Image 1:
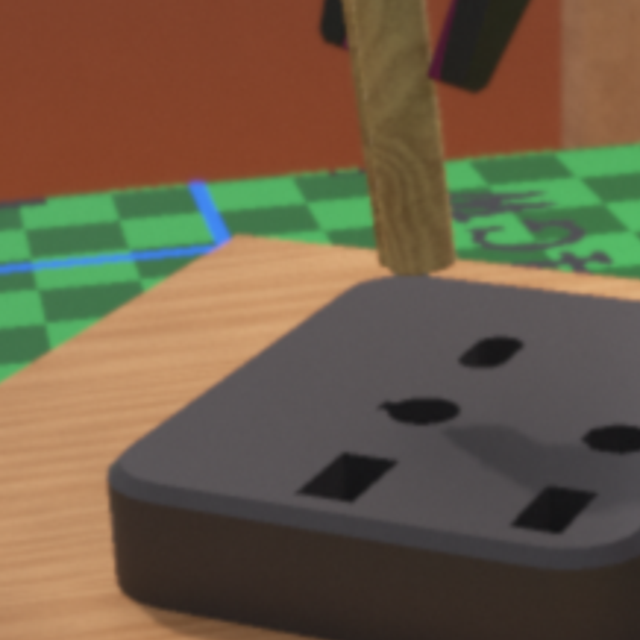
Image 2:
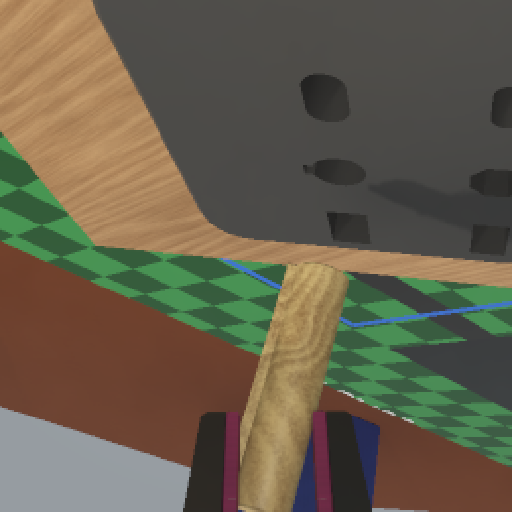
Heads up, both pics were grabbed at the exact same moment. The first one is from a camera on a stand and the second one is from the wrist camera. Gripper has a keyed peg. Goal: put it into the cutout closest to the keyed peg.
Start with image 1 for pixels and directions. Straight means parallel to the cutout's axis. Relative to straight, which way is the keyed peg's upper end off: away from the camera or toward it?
Its upper end is off away from the camera.

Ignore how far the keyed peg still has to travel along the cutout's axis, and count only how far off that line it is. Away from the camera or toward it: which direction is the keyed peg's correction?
Toward the camera.

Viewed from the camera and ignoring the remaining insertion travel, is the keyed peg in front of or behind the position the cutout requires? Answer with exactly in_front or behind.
behind

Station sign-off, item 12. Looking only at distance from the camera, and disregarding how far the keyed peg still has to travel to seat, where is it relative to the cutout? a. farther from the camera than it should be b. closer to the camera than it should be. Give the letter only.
a

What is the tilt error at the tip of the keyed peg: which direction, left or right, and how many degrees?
Right, 6°

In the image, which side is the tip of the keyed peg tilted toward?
Right
